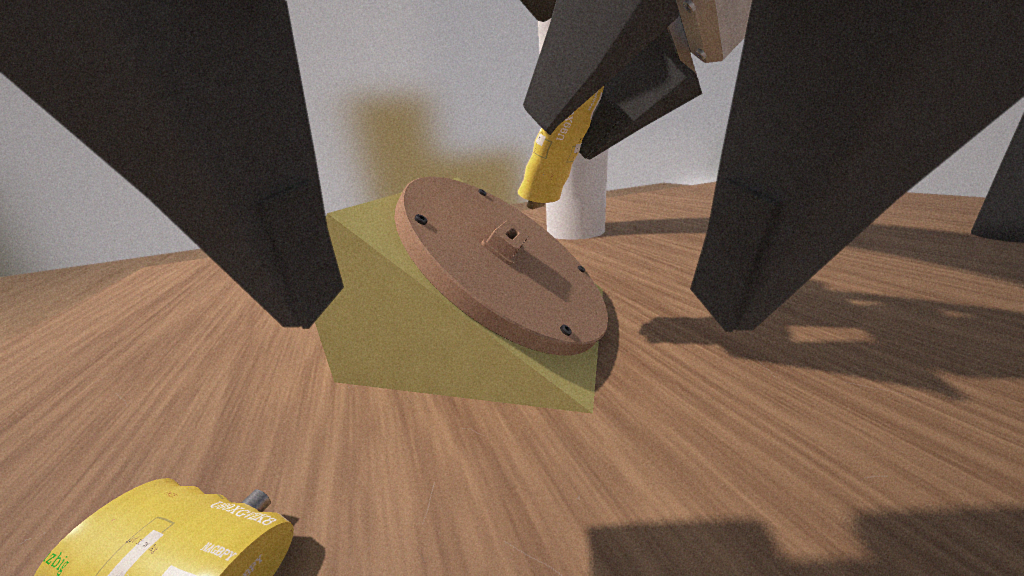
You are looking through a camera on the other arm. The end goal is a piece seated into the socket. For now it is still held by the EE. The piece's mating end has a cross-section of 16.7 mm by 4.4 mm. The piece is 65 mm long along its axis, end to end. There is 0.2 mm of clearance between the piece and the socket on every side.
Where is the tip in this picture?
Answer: [535, 206]

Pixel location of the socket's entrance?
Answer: [512, 233]

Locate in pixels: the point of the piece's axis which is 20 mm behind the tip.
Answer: [548, 171]

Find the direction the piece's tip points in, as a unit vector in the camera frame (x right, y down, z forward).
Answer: [-0.30, 0.78, 0.54]

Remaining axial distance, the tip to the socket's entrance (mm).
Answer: 20 mm

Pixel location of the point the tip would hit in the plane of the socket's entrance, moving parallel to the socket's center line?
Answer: [515, 233]

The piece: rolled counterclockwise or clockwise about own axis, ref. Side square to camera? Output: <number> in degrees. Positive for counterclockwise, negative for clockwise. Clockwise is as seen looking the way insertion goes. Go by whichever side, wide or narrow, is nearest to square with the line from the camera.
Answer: -24

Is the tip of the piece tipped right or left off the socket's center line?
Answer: right

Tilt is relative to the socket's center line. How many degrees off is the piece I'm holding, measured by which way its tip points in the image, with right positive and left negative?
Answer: 15°

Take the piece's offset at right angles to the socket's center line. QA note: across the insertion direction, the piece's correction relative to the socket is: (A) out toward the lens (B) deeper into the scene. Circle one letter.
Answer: A

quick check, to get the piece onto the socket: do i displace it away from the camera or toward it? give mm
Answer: toward the camera, 3 mm

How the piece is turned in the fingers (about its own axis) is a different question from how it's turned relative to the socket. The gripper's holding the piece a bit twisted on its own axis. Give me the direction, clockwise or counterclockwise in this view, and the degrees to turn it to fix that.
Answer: Clockwise, 9°

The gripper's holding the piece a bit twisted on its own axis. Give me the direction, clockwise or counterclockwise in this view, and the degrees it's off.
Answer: Counterclockwise, 9°

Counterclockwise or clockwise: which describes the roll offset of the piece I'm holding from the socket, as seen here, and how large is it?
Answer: Clockwise, 16°.
